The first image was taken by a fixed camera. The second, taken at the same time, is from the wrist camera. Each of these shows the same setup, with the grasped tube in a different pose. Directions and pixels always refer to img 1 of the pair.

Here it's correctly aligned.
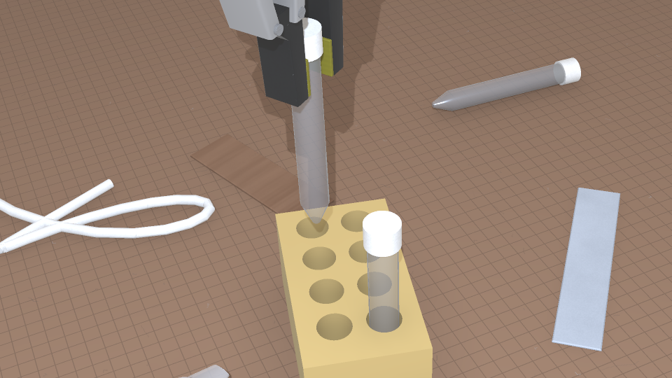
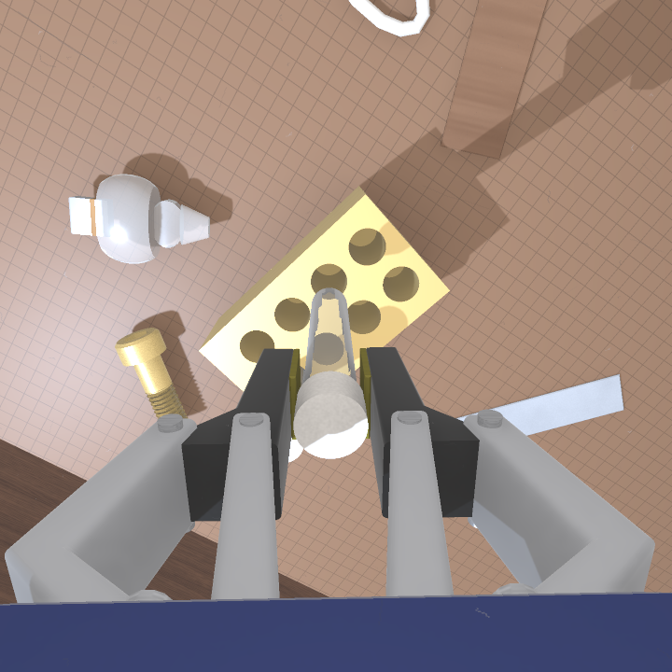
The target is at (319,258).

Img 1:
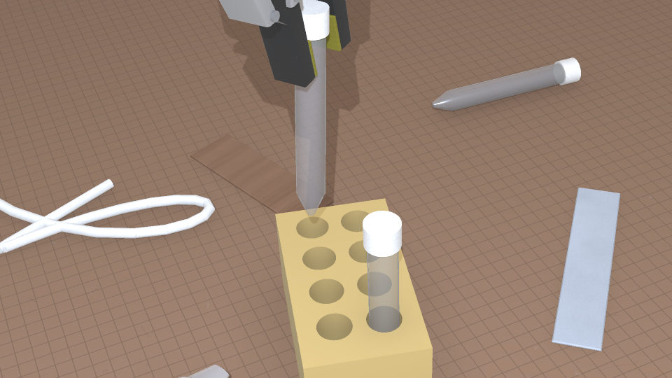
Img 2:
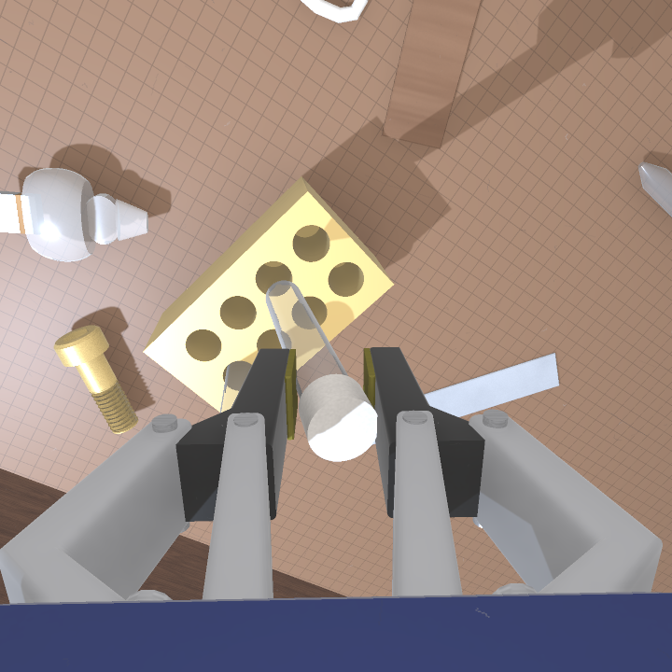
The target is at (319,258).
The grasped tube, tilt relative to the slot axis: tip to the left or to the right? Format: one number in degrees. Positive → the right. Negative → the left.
-3
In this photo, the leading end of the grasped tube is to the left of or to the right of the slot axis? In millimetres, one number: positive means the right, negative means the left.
-2.3
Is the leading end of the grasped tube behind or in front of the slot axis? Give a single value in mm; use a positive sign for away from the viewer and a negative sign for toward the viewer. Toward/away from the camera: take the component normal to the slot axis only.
+4.3
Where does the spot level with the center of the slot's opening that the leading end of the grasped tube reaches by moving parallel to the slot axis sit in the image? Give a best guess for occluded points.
(314,252)
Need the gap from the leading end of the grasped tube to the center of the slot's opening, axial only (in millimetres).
26.1 mm

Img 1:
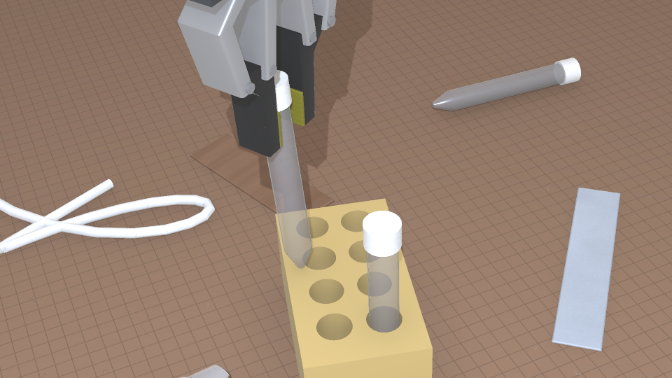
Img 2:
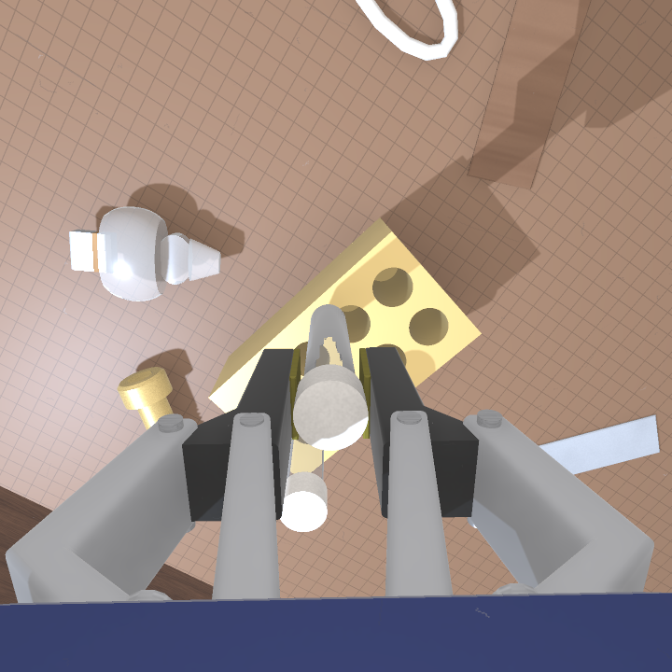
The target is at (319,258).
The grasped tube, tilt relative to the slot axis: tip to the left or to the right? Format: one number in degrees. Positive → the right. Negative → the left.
+3
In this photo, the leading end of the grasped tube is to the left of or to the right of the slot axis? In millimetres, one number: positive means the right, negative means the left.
-9.3
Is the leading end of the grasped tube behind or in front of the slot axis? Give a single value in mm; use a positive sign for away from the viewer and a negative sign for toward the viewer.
-4.9
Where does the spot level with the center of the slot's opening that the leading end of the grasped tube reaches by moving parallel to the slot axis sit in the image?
(301,266)
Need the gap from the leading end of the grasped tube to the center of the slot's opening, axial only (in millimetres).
0.3 mm

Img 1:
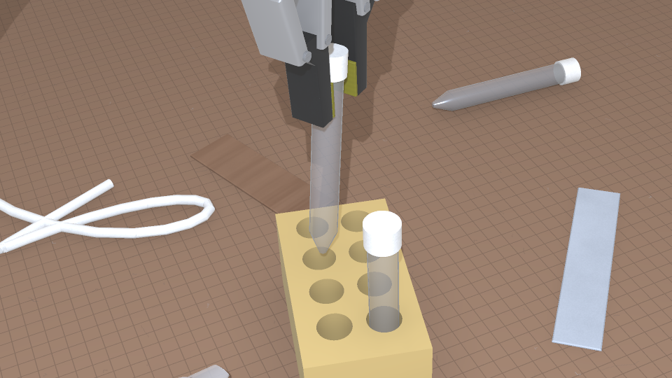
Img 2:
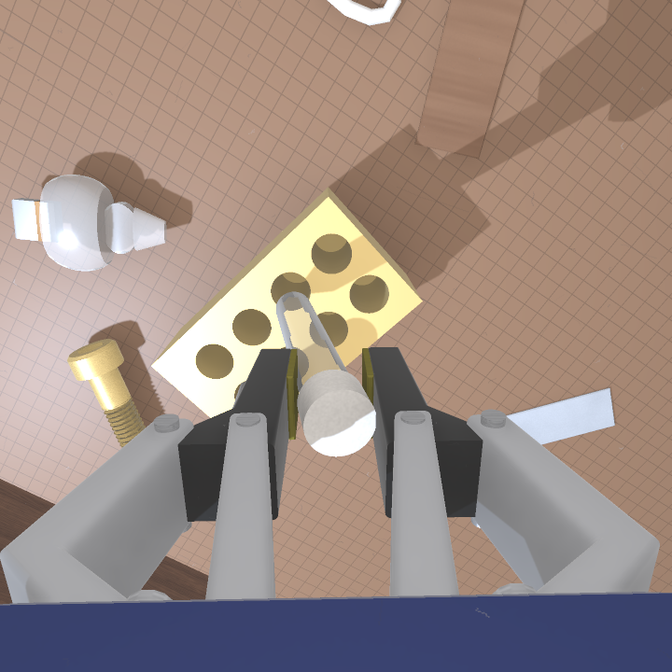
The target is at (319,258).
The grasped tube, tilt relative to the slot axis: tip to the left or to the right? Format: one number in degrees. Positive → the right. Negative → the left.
-5
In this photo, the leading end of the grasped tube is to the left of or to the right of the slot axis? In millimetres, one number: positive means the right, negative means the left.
+2.0
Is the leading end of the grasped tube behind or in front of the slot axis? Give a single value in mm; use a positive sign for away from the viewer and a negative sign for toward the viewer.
-1.4
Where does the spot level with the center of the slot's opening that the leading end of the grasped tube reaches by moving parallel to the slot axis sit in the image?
(323,259)
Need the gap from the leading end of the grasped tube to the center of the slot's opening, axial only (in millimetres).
5.5 mm

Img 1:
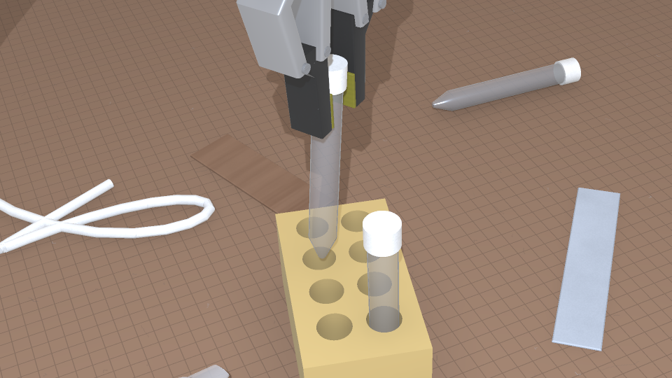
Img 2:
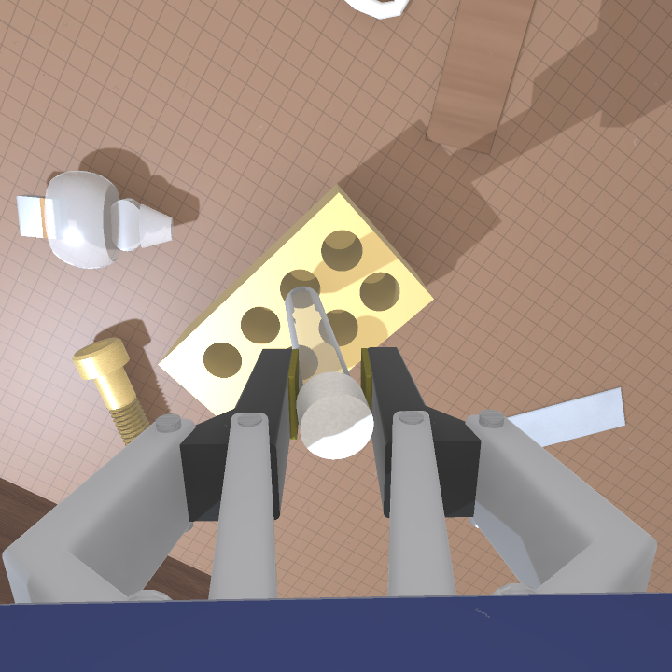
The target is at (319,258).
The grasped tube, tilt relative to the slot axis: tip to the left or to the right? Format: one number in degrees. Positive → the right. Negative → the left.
-5
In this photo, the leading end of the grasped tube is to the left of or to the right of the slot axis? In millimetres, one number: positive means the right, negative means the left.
+1.4
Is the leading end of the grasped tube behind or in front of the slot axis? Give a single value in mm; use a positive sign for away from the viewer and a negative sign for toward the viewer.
-1.0
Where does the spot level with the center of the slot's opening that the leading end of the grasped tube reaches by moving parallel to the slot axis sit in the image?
(322,259)
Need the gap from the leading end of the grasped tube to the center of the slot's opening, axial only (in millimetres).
2.0 mm
